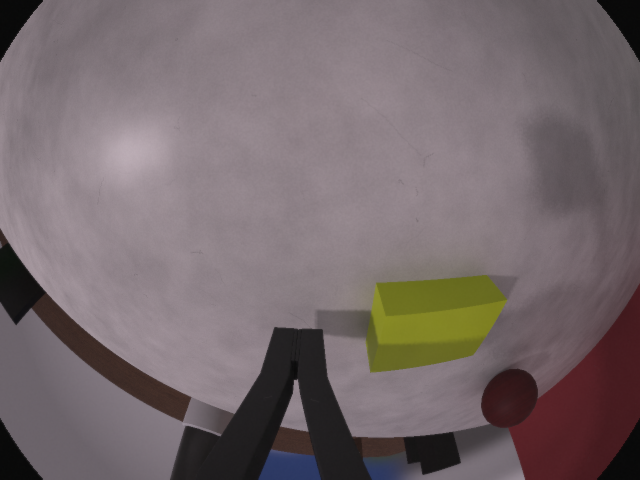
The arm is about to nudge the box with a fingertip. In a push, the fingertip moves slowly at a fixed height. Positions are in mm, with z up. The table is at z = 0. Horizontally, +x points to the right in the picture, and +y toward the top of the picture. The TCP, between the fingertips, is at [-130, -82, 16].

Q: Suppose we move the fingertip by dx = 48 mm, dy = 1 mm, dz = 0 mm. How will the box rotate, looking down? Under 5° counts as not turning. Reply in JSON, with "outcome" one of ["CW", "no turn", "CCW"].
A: {"outcome": "no turn"}
